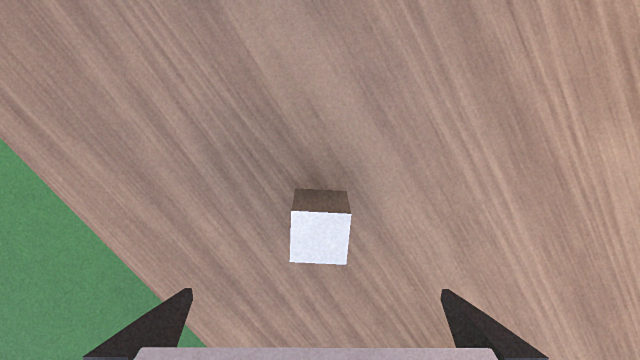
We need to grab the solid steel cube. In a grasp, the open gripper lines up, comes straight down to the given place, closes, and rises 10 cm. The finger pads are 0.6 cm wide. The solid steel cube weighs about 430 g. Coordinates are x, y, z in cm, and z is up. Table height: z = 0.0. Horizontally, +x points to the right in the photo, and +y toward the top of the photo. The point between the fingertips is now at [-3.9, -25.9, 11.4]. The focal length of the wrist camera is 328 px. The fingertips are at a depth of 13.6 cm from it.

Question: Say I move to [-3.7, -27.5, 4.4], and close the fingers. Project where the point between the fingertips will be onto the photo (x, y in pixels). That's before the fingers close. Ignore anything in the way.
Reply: [320, 240]

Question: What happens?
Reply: The fingers miss it, and close on air.
